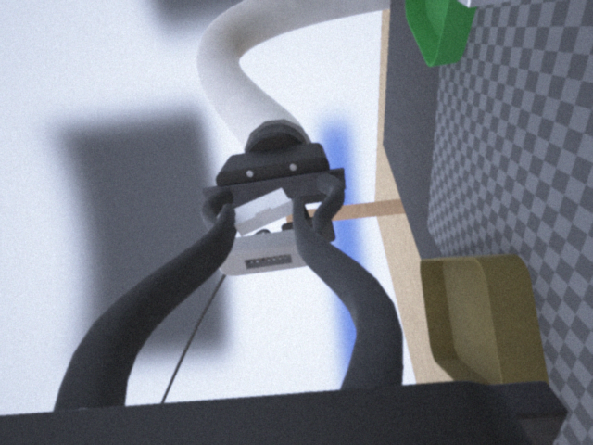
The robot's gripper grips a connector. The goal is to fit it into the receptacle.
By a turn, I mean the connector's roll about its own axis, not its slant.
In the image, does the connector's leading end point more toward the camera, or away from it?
away
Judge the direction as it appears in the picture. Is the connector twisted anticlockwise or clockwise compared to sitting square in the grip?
anticlockwise
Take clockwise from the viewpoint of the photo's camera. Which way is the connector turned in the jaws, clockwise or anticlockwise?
anticlockwise
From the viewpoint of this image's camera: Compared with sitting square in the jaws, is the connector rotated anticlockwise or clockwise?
anticlockwise
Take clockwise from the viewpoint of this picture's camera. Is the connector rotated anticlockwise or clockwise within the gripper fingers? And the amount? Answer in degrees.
anticlockwise, 13.1 deg
